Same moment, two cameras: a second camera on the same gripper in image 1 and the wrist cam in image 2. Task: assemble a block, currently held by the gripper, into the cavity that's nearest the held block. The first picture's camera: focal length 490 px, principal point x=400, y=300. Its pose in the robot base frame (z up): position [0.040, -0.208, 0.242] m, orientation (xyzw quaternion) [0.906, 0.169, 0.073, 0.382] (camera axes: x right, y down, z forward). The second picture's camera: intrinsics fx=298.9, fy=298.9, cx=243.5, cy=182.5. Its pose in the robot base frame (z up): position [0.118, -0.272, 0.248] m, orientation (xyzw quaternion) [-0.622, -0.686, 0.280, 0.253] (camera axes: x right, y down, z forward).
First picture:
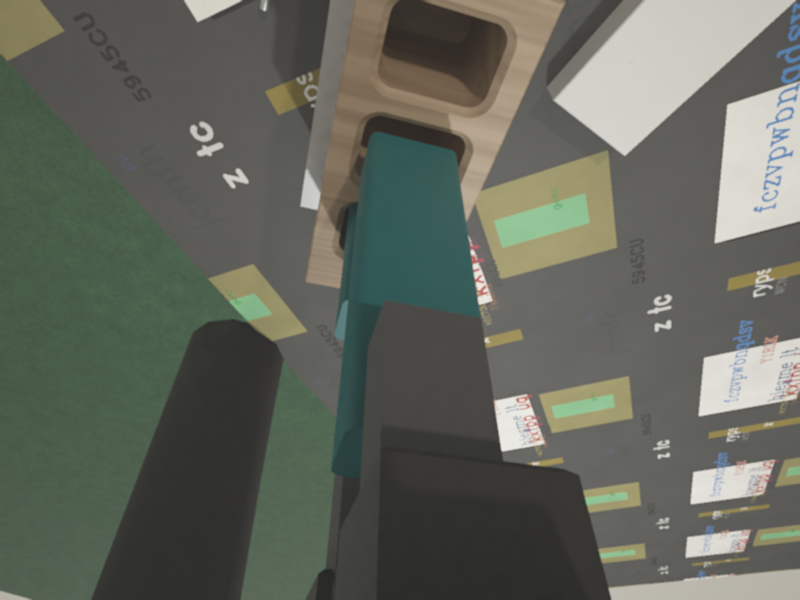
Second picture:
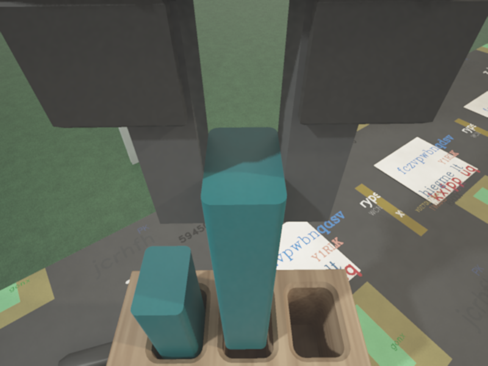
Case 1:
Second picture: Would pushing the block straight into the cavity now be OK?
Yes. It's lined up and straight, so push it straight in.
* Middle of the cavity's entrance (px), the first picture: x=409, y=162
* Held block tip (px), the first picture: x=407, y=167
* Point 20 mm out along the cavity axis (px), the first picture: x=411, y=202
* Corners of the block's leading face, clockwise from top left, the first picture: x=371, y=130, x=458, y=151, x=439, y=200, x=359, y=181
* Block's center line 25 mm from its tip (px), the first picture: x=408, y=219
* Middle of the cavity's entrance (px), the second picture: x=247, y=318
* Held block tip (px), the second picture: x=245, y=317
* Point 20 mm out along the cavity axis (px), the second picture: x=247, y=299
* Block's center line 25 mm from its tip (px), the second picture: x=245, y=291
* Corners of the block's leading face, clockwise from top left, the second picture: x=226, y=289, x=263, y=288, x=266, y=348, x=225, y=349
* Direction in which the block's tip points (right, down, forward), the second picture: [0.01, 0.70, 0.71]
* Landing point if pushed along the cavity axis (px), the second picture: x=245, y=318
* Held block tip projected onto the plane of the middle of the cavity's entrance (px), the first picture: x=407, y=164
